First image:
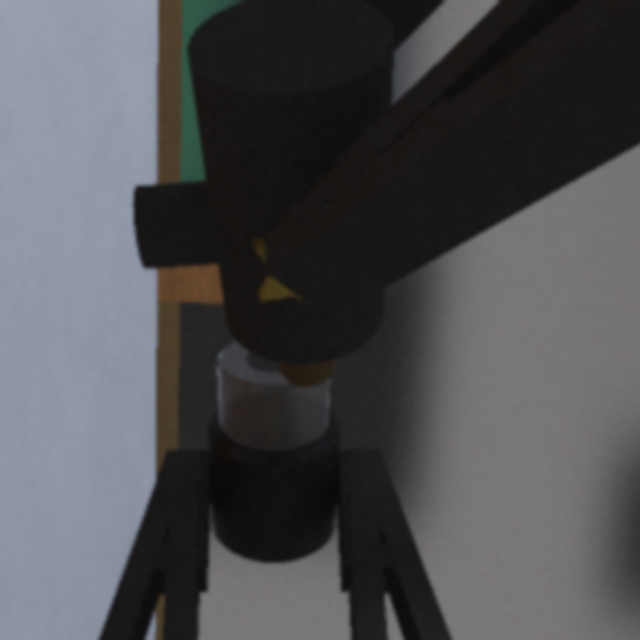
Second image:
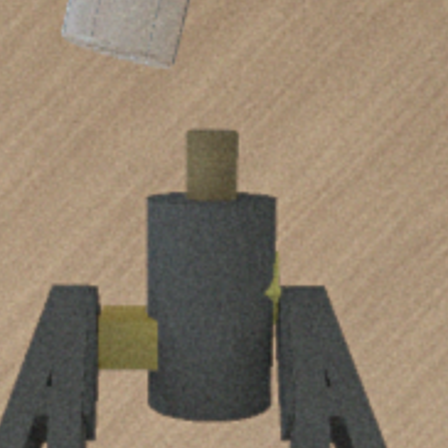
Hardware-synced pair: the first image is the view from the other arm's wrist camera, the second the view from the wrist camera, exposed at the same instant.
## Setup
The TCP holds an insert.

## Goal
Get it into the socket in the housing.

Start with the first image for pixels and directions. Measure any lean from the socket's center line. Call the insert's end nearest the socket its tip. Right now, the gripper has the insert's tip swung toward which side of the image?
Right

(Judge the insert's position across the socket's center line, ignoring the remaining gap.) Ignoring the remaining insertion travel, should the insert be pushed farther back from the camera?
Yes.

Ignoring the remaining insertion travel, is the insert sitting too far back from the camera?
No.

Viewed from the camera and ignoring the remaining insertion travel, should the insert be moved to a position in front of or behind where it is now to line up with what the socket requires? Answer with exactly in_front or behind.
behind

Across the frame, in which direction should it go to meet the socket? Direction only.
left

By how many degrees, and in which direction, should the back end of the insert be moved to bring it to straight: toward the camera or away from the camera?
14°, away from the camera

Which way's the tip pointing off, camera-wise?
Away from the camera.
